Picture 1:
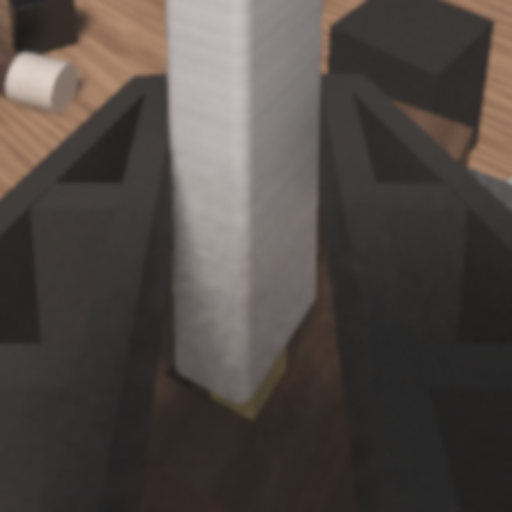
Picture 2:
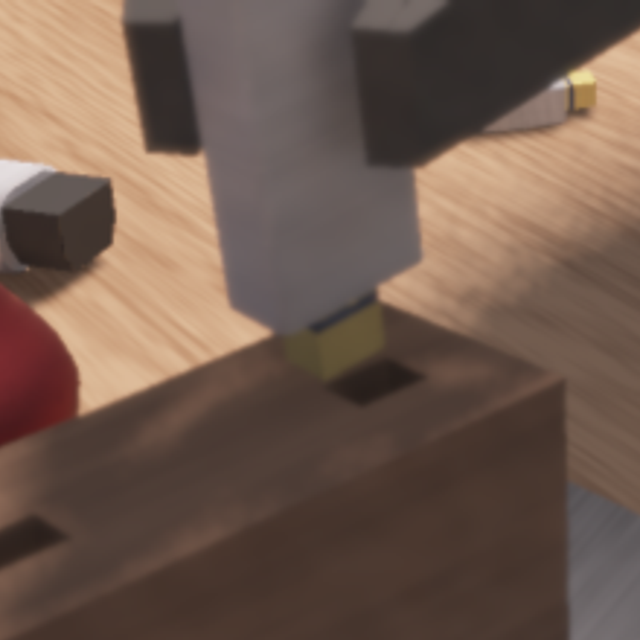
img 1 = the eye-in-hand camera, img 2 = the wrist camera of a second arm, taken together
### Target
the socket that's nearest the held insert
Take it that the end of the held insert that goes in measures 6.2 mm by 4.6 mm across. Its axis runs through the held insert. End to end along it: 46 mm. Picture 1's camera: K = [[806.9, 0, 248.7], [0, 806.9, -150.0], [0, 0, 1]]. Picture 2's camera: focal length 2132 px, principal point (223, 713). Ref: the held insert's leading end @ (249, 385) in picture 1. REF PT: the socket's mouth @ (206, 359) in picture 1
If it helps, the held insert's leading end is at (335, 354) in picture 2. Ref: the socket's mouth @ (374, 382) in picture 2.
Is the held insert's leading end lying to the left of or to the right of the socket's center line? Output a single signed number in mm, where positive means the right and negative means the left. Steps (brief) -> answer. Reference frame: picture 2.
Leading end at (335, 354), socket at (374, 382)
Gap along the axis ≈ 0.6 mm
Pushed straight in, it lands at (336, 360)
Its miss has a component of 36.4 px to the left
Scale that way ≈ 12.88 px/mm
Offset = 36.4 / 12.88 = 2.8 mm
Answer: -2.8

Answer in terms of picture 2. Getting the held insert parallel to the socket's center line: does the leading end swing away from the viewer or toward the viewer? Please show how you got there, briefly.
Leading end at (335, 354)
20 mm back along its center line: (305, 119)
If it were straight, that would be at (315, 105)
The difference has a component of 10.9 px toward the viewer
At about 4.7 px/mm, that's 10.9 / 4.7 = 2.3 mm
Its tail end leans asin(2.3 / 20) = 7° that way, so its leading end points away from the viewer
Answer: Toward

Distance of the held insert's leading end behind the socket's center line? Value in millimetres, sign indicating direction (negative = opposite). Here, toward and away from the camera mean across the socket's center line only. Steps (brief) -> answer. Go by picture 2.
Picture 2: leading end at (335, 354), socket at (374, 382)
Picture 1: leading end at (249, 385), socket at (206, 359)
Let g be the gap along the axis, d the offset away from picture 2's camera, and s the offset to the right in picture 2
s ≈ -2.8 mm
In picture 2 it looks 2.4 mm out along the axis: 0.9 g + 0.44 d = 2.4
In picture 1 it looks -2.3 mm out along the axis: 0.6 g - 0.76 d - 0.25 s = -2.3
Solving: g = 0.5 mm, d = 4.4 mm
Answer: 4.4

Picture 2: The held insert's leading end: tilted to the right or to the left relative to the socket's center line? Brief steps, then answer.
Leading end at (335, 354)
20 mm back along its center line: (305, 119)
If it were straight, that would be at (315, 105)
The difference has a component of 10.5 px to the left
At about 13.75 px/mm, that's 10.5 / 13.75 = 0.8 mm
Its tail end leans asin(0.8 / 20) = 2° that way, so its leading end points to the right
Answer: Right

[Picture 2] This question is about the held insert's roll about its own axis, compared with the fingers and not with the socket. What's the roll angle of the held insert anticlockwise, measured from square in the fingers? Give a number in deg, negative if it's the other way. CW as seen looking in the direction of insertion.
-30
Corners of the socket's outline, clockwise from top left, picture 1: (203, 320), (246, 344), (209, 402), (164, 374)
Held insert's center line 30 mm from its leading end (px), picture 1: (249, 102)
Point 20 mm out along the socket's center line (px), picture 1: (203, 202)
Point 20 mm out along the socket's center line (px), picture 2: (356, 129)
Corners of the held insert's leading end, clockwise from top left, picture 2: (286, 361), (347, 327), (385, 347), (324, 382)
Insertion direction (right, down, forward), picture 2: [0.11, 0.82, 0.57]
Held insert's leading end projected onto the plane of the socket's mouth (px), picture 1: (249, 389)

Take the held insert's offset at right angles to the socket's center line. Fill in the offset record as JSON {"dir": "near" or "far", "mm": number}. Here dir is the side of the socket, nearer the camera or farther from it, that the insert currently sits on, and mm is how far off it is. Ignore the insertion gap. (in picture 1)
{"dir": "near", "mm": 3.1}

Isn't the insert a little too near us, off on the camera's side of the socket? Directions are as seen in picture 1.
Yes
